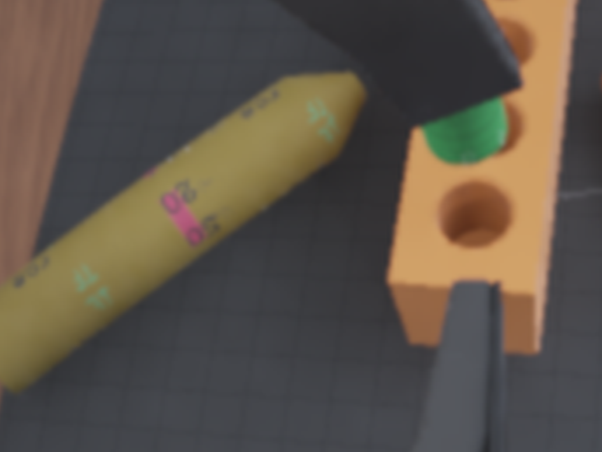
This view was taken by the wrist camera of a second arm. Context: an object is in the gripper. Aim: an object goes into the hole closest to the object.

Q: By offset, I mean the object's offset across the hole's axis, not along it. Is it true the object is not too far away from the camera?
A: Yes

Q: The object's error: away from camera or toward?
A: Toward the camera.

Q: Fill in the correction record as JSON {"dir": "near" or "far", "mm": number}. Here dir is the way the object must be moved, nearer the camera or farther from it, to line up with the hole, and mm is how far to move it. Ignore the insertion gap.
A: {"dir": "far", "mm": 3.2}
